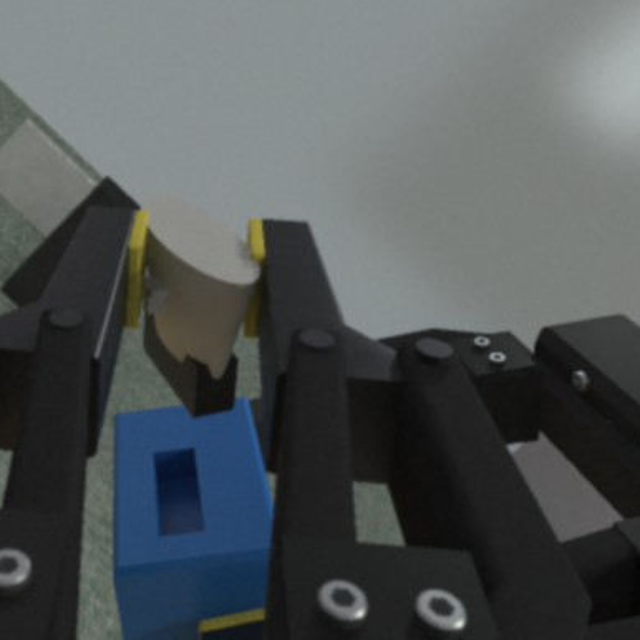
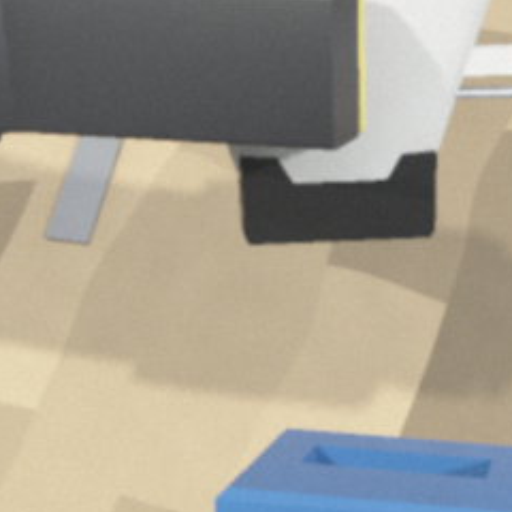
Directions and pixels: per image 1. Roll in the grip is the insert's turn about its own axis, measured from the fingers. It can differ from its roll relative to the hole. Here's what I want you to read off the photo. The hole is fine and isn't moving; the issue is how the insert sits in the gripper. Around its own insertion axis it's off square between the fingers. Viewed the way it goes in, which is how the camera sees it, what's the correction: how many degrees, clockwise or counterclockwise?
26 degrees clockwise
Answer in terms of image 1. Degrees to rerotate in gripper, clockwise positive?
+26°
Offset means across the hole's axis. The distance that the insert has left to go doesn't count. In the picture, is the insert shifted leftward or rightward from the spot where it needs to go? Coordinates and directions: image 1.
It's shifted rightward.
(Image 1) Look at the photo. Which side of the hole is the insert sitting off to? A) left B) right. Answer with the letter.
B
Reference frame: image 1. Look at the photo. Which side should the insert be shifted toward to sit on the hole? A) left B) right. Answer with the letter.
A
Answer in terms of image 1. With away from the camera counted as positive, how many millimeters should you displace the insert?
8.3 mm
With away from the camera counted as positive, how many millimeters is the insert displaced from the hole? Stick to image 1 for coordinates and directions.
-8.3 mm
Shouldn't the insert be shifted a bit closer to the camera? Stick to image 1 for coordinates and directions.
No
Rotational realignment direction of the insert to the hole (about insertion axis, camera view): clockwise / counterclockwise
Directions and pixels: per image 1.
clockwise
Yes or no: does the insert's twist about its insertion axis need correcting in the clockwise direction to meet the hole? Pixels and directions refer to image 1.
Yes
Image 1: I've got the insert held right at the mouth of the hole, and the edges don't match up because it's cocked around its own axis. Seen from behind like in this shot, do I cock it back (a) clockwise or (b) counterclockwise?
a
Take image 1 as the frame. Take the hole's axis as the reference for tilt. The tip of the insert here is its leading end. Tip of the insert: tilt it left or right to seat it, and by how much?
Right by 10°
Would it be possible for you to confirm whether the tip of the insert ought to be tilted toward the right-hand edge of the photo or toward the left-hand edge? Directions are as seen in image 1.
It ought to be tilted toward the right-hand edge.
